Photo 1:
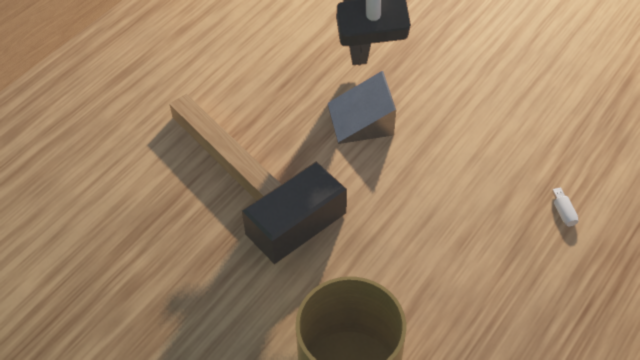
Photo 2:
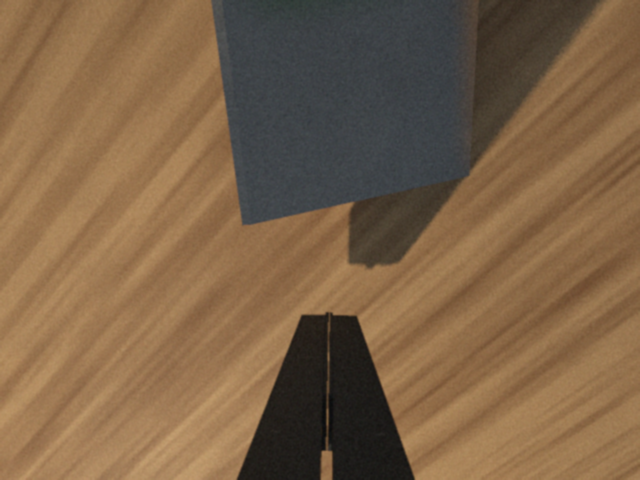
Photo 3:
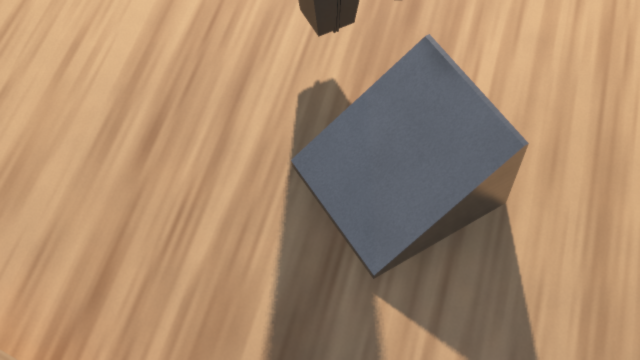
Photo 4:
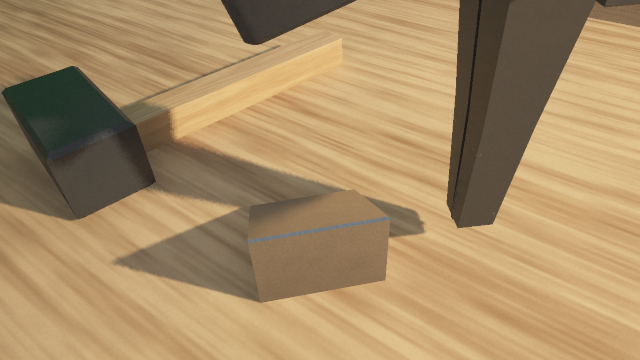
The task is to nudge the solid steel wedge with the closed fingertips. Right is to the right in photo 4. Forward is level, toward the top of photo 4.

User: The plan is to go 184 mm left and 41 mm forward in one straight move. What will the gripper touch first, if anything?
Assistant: The solid steel wedge
